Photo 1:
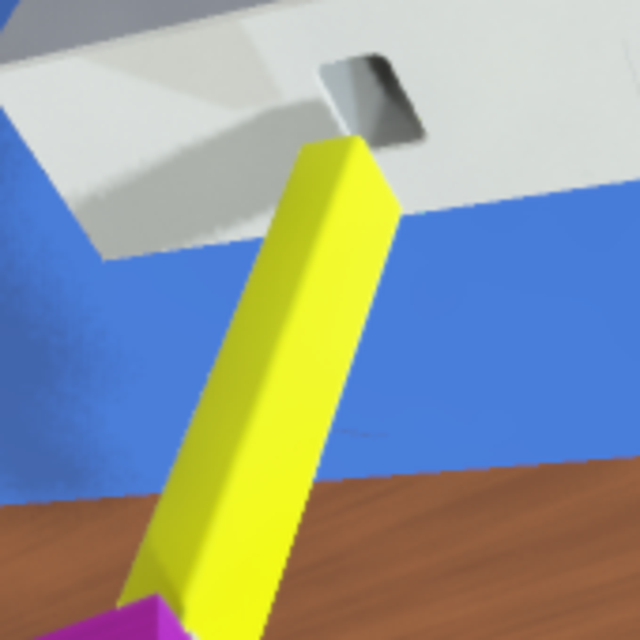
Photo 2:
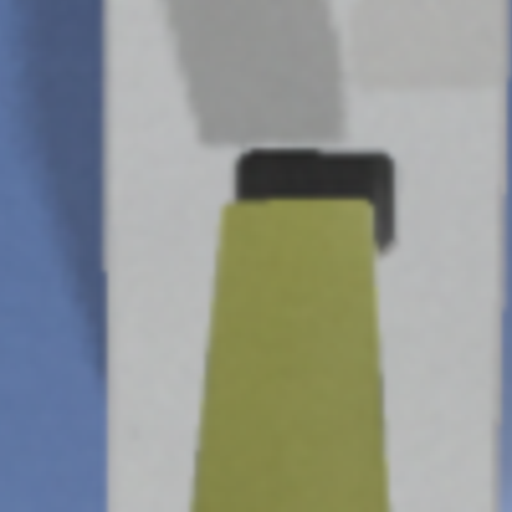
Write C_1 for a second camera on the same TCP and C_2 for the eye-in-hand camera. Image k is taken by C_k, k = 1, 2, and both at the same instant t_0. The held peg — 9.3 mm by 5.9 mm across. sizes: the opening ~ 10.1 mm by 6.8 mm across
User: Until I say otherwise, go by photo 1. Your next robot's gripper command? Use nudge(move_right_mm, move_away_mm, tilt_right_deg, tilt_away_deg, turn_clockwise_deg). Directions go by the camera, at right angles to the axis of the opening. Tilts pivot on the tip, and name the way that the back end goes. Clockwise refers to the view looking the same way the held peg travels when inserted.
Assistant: nudge(-0.6, -1.0, 0, -1, 1)
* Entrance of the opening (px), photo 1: (370, 105)
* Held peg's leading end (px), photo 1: (351, 179)
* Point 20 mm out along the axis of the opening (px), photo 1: (312, 264)
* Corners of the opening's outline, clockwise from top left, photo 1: (312, 68), (382, 53), (427, 141), (359, 153)
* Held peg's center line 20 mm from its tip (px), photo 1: (287, 353)
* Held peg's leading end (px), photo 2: (296, 247)
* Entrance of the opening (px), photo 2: (315, 202)
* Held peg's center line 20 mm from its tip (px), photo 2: (294, 375)
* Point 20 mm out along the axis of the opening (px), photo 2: (318, 322)
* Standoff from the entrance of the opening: 8.4 mm
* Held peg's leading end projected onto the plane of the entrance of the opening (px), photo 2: (296, 200)
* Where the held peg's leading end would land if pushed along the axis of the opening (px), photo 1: (374, 115)
